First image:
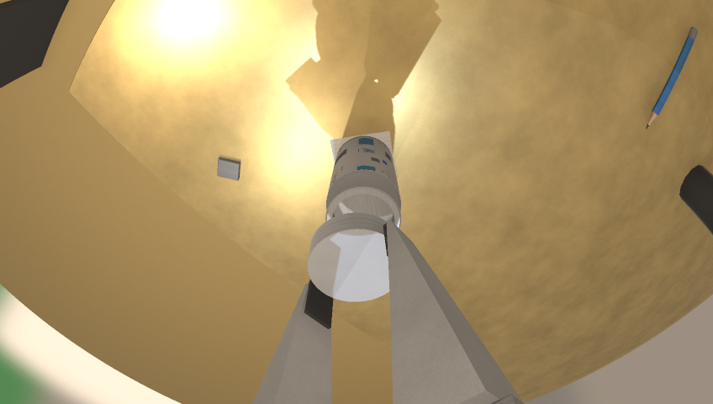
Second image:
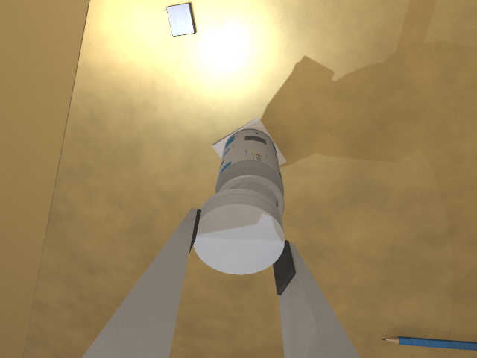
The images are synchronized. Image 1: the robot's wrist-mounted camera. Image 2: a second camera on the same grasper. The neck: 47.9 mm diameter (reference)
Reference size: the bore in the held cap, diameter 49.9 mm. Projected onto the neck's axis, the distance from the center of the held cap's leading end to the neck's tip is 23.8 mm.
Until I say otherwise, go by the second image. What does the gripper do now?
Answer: Swing the held cap's rear end 4° toward the viewer, pivoting on its leading end. Move the held cap 0.63 cm to the right and 0.16 cm away from the viewer. Then slide it straight on.
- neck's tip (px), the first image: [363, 221]
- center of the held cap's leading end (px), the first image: [355, 250]
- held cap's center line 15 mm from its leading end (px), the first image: [356, 268]
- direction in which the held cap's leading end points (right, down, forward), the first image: [-0.03, -0.50, 0.86]
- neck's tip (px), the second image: [249, 207]
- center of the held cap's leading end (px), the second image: [239, 224]
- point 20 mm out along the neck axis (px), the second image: [249, 223]
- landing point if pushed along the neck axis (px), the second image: [240, 204]
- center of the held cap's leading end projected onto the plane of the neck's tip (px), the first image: [356, 228]
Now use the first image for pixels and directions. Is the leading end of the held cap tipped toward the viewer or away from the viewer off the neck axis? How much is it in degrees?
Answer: toward, 2°
